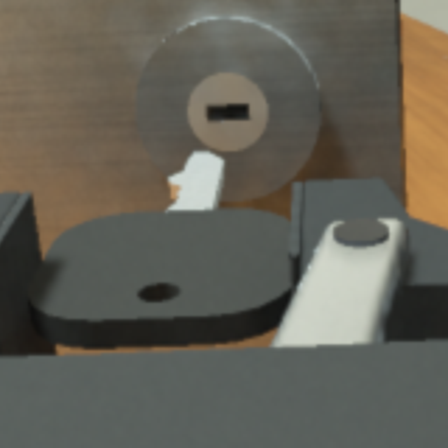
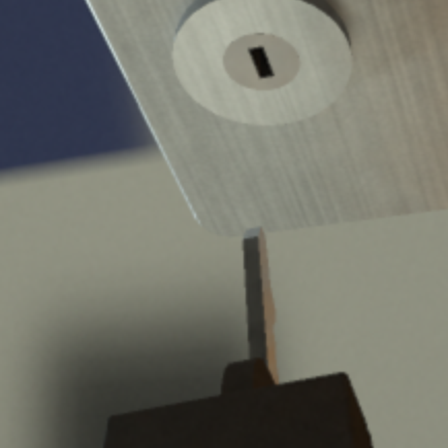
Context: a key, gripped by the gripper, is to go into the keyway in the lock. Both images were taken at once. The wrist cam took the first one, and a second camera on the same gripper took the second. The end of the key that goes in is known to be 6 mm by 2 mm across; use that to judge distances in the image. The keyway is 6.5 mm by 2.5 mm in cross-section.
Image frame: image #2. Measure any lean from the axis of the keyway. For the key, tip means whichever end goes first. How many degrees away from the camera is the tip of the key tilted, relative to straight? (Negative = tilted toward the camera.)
3°
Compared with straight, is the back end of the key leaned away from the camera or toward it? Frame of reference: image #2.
Toward the camera
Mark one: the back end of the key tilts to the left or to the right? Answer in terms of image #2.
right
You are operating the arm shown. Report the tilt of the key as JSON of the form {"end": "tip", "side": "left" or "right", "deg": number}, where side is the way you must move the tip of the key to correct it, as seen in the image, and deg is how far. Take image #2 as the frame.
{"end": "tip", "side": "right", "deg": 5}
